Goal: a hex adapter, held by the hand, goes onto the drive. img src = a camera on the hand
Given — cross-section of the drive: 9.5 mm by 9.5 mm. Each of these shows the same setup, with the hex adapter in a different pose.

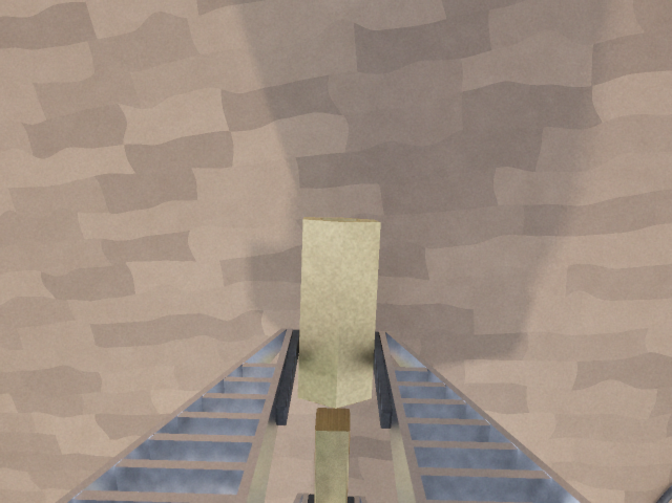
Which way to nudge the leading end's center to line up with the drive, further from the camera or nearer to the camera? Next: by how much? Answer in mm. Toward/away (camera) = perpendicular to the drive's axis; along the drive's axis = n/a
further, 2.0 mm

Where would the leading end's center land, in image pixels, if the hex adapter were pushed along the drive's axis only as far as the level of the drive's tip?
(332, 424)

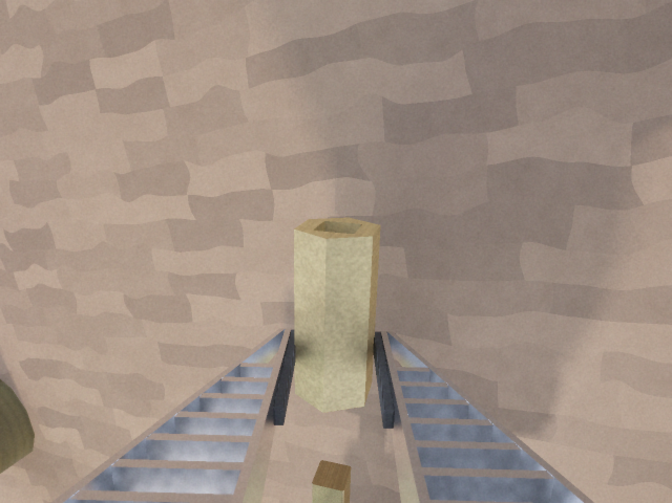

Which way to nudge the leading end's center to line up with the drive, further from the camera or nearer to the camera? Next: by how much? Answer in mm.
nearer, 0.1 mm

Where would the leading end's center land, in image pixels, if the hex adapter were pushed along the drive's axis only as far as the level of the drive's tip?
(332, 474)

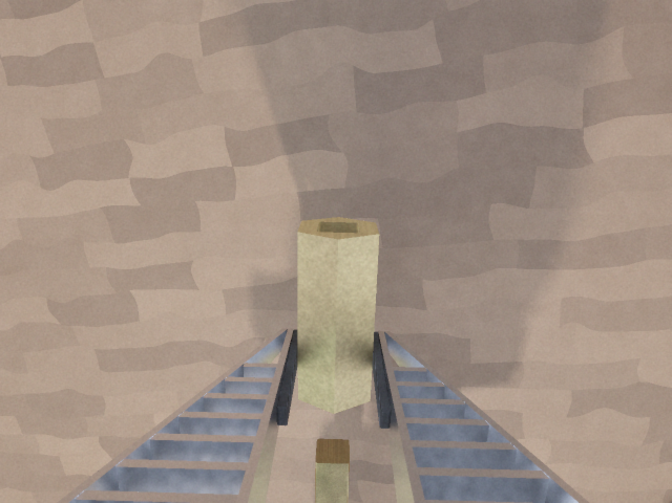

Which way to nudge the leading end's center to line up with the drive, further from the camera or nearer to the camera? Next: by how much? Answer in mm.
0.0 mm

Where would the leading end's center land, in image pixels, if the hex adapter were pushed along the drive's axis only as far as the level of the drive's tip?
(332, 450)

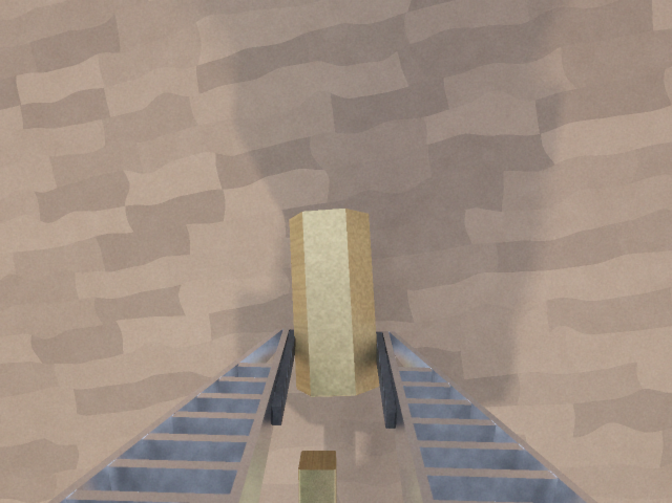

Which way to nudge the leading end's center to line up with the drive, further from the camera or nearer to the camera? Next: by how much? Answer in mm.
further, 0.4 mm

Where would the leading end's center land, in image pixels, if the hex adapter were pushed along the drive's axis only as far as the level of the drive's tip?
(337, 460)

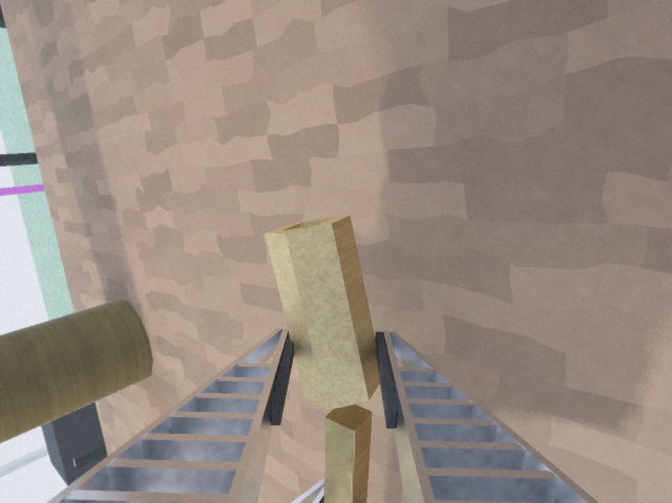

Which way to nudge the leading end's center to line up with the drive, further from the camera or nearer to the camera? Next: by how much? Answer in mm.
nearer, 0.9 mm

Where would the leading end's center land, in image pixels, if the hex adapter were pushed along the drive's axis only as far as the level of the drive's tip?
(343, 412)
